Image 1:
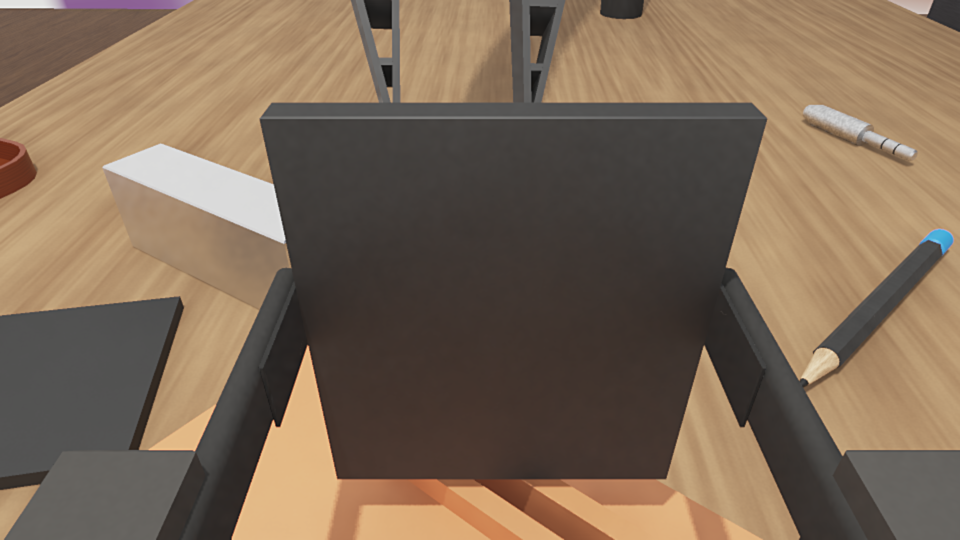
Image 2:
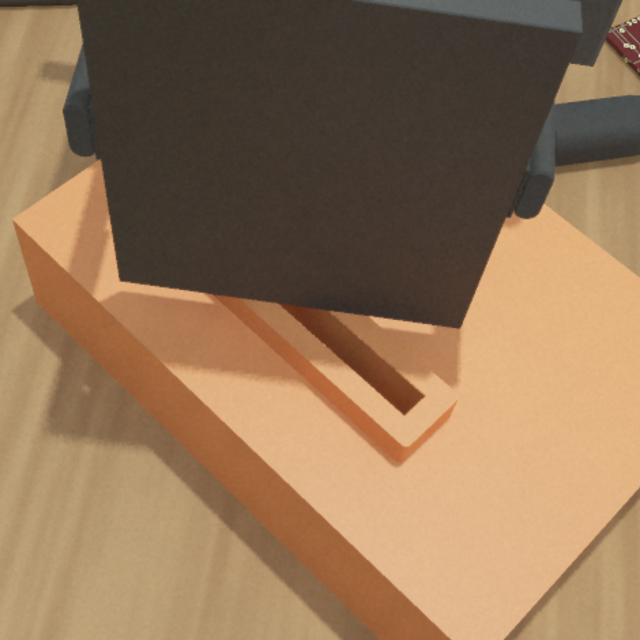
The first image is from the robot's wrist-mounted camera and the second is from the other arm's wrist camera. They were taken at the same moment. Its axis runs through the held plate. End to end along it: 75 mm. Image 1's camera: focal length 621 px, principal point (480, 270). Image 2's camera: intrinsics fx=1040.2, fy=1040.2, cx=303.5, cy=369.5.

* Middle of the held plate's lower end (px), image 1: (501, 468)
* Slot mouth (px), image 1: (503, 482)
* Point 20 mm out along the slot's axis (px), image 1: (505, 415)
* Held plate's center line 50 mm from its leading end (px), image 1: (507, 265)
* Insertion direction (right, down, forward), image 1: [0.00, 0.81, 0.58]
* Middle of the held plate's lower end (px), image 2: (291, 293)
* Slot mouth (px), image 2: (289, 294)
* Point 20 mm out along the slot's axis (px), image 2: (296, 234)
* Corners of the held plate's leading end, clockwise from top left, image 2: (125, 257), (461, 305), (460, 329), (119, 281)
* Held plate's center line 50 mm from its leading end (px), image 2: (313, 114)
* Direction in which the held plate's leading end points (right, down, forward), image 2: [-0.07, 0.47, 0.88]
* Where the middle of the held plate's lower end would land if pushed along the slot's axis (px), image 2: (291, 301)
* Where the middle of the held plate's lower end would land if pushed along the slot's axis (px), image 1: (500, 476)
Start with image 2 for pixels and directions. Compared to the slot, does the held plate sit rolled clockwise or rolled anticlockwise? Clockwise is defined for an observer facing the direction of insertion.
Anticlockwise
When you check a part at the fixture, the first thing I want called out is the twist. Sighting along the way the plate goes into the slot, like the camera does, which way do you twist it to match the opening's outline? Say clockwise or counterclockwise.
clockwise
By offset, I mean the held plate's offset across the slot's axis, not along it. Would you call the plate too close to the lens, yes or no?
Yes
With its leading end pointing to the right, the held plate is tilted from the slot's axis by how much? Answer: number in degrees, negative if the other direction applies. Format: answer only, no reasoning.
0.0
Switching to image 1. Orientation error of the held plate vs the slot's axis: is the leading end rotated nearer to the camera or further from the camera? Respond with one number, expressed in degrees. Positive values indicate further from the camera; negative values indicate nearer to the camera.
0.0
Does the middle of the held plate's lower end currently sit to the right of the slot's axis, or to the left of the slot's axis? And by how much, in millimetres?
Left, 0.5 mm
